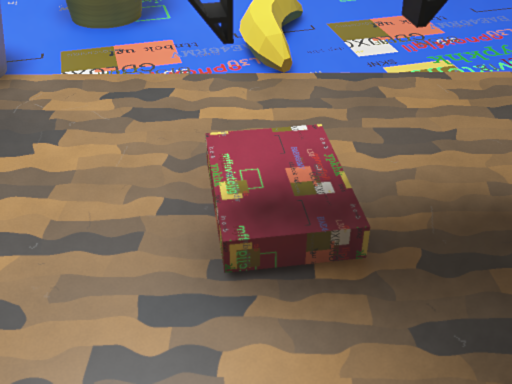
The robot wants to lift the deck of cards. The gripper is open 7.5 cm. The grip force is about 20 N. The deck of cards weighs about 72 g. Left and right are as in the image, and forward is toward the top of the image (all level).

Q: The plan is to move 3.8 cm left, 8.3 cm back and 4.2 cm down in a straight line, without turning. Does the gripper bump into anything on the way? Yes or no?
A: No
